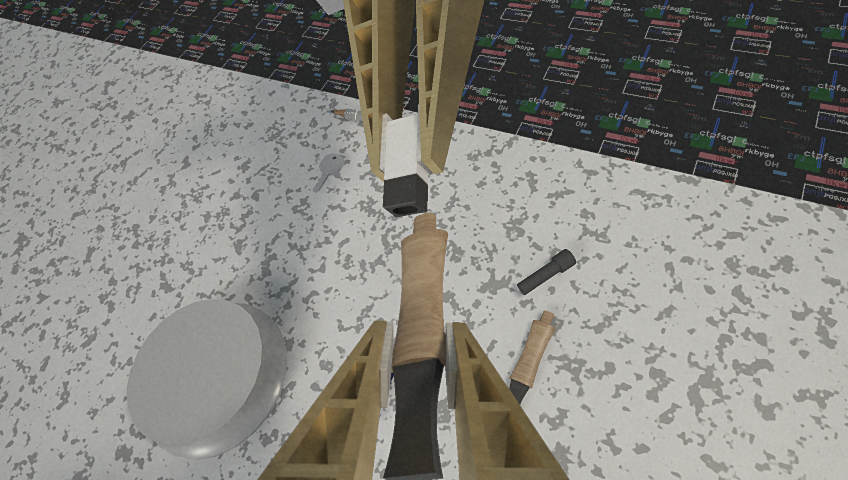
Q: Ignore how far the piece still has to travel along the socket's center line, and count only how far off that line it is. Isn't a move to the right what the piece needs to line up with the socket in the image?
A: No

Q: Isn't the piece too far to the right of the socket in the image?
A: Yes

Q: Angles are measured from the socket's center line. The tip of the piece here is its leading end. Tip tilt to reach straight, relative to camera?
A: 21° toward the camera.

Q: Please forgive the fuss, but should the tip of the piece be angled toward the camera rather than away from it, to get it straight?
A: Yes

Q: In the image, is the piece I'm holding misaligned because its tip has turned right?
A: Yes

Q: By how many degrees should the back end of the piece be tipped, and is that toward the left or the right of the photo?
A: 2°, toward the right.

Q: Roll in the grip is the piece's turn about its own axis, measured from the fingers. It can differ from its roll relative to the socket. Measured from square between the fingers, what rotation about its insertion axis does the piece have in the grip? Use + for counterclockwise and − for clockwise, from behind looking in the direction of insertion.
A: 27°

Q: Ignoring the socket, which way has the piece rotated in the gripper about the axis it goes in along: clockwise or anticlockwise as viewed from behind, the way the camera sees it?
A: anticlockwise
